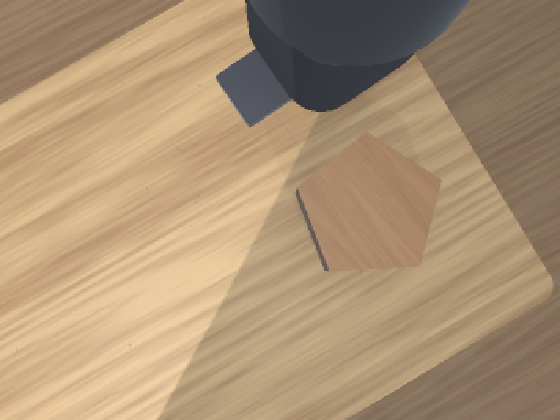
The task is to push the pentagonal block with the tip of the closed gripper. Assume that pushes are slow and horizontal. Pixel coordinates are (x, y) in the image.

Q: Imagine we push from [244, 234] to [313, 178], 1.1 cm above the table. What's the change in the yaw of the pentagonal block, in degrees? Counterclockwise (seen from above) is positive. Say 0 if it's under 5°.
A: -24
